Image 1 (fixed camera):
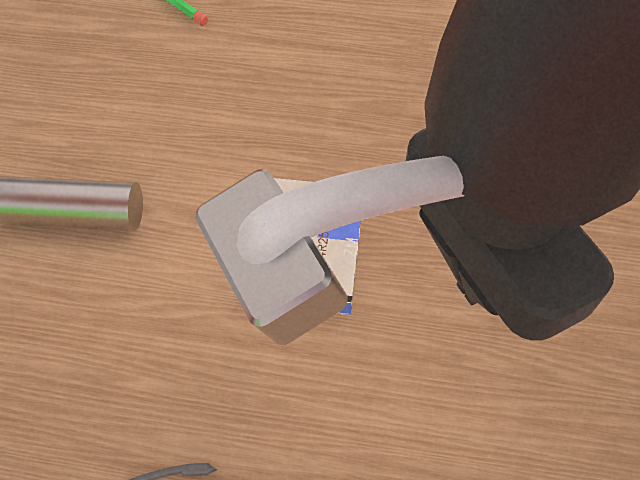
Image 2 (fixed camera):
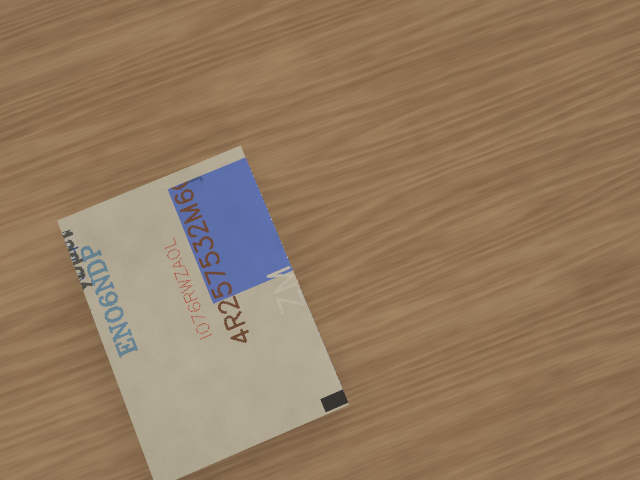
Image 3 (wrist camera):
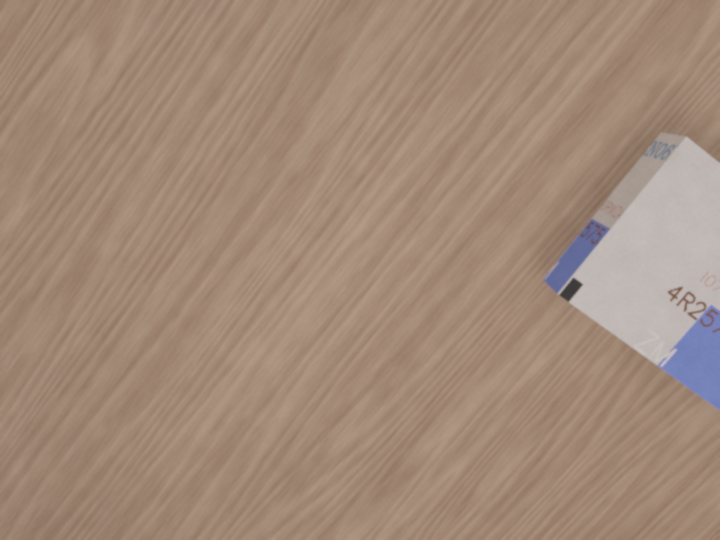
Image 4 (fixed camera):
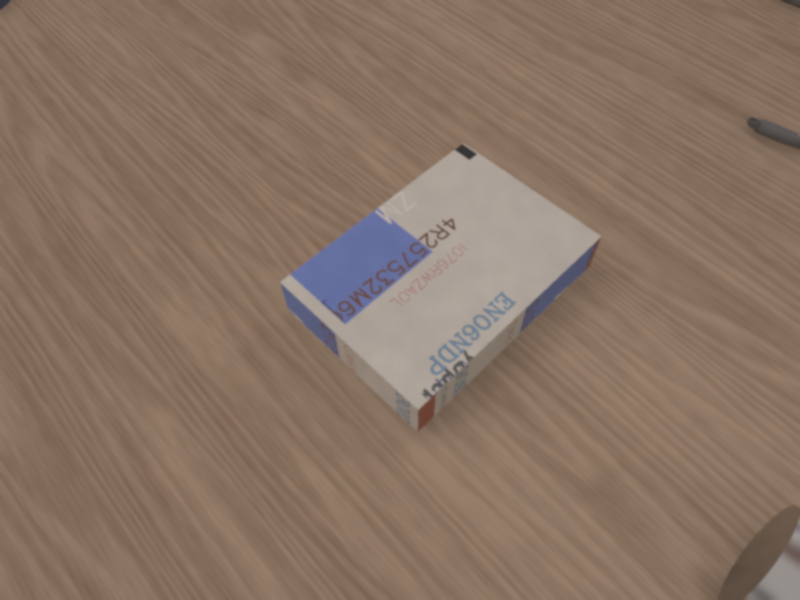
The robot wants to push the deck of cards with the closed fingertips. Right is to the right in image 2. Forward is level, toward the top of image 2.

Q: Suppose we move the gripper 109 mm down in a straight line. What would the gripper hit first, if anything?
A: Nothing
